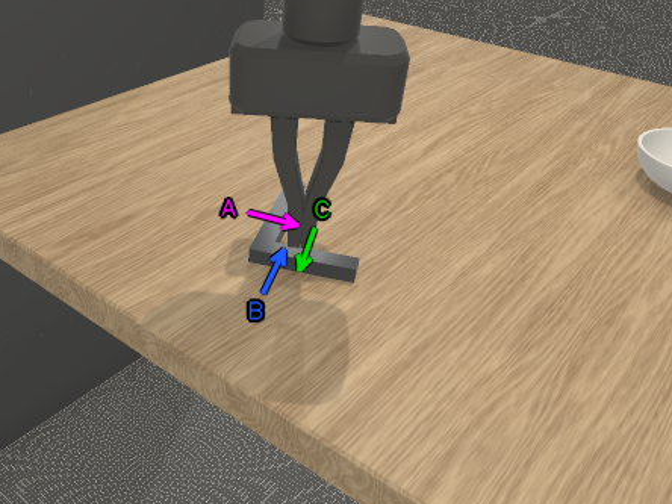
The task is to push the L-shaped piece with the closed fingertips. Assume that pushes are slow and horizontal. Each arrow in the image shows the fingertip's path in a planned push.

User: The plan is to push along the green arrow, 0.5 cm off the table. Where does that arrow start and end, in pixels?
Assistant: From (314, 229) to (300, 269)

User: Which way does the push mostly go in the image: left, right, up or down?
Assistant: down

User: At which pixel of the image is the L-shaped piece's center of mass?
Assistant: (290, 233)

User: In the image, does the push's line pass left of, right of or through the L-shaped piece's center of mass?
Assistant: Right of it

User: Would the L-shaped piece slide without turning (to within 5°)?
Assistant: No
